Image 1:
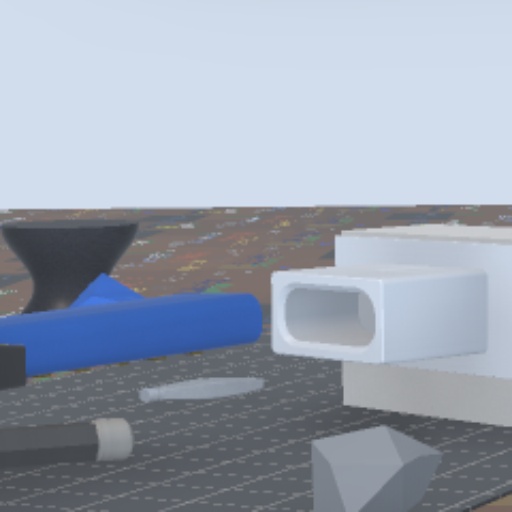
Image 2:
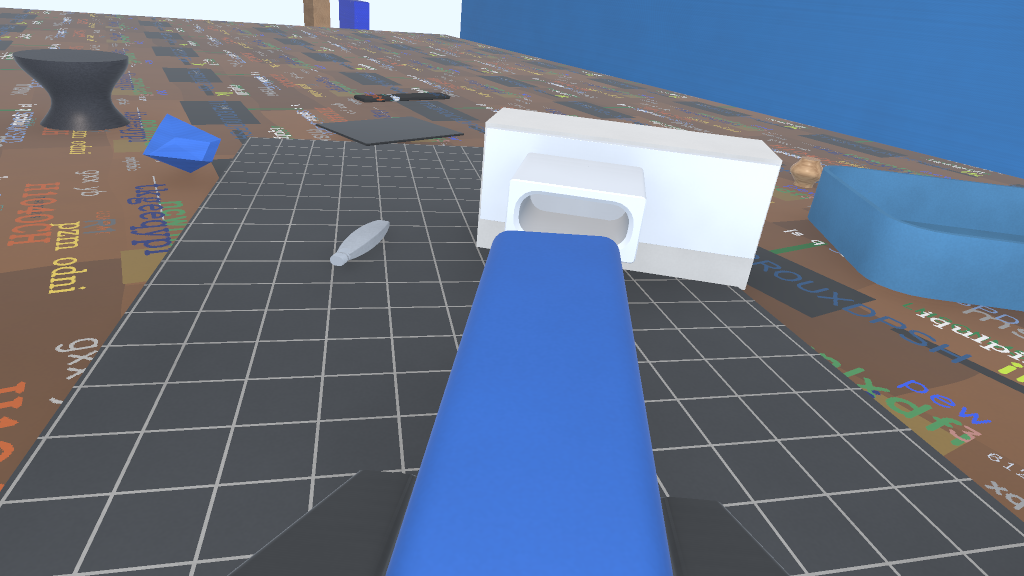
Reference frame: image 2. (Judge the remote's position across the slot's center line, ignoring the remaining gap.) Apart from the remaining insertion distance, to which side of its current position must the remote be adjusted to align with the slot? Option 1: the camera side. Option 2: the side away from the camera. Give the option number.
2

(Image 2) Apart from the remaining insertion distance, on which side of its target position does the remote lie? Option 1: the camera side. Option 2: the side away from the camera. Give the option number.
1

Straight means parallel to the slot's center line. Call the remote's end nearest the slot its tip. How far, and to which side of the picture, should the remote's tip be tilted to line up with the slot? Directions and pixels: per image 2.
4.5° to the right

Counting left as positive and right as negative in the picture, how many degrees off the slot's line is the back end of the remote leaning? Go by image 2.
-4.5°

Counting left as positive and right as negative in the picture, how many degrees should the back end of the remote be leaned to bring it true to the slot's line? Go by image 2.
4.5°

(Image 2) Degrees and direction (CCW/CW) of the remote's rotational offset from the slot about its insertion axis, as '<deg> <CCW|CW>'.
3.4 CCW

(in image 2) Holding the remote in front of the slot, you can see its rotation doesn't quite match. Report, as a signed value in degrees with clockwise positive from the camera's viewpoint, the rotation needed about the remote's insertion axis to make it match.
+3.4 degrees

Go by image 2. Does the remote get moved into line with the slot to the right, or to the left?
right
